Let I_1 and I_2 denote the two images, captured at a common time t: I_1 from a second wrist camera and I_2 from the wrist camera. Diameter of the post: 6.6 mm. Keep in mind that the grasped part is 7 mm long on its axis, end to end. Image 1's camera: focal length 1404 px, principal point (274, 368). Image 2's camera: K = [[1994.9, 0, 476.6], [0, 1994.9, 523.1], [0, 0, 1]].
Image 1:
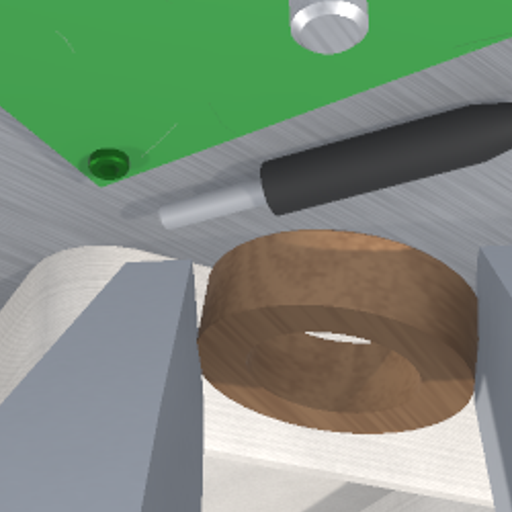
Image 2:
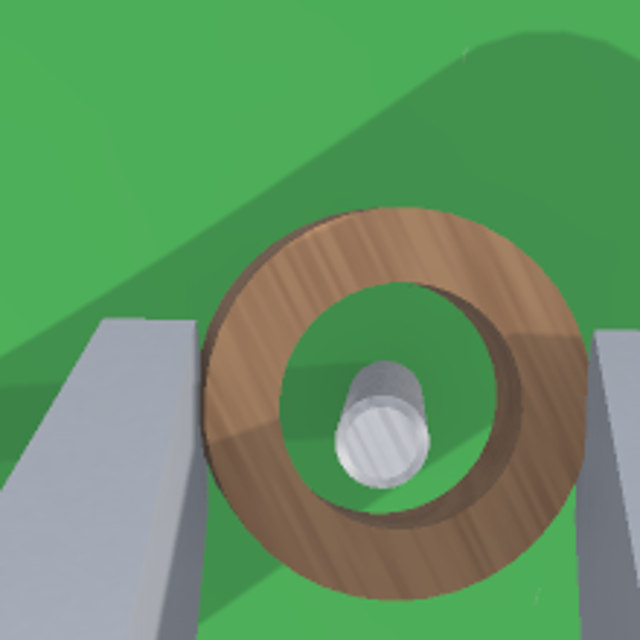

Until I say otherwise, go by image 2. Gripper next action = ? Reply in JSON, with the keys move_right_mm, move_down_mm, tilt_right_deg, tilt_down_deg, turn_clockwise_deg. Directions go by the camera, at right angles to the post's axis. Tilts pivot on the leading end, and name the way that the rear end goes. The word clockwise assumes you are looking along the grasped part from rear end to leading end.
{"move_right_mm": -0.2, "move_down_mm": 5.1, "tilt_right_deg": -10, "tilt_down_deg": 0, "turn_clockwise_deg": 0}

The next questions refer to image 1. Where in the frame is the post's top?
(330, 34)

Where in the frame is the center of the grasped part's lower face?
(343, 301)

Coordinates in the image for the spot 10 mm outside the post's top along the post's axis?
(336, 131)

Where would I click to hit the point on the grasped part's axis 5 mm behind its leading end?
(335, 356)

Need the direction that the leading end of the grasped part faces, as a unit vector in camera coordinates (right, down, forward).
[0.15, -0.89, 0.44]

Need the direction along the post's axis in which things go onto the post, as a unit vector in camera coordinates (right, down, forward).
[-0.03, -0.89, 0.45]

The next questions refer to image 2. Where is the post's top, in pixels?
(382, 443)

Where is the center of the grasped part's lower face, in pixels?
(382, 397)

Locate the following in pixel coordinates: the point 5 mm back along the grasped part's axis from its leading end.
(397, 404)

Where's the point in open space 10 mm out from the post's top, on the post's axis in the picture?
(381, 459)

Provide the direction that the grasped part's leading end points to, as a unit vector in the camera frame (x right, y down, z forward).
[-0.22, -0.14, 0.97]

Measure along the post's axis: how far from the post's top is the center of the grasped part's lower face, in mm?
23 mm

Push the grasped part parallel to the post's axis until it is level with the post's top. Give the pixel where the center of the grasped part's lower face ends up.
(384, 370)

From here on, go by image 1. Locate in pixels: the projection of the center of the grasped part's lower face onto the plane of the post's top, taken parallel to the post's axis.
(328, 73)
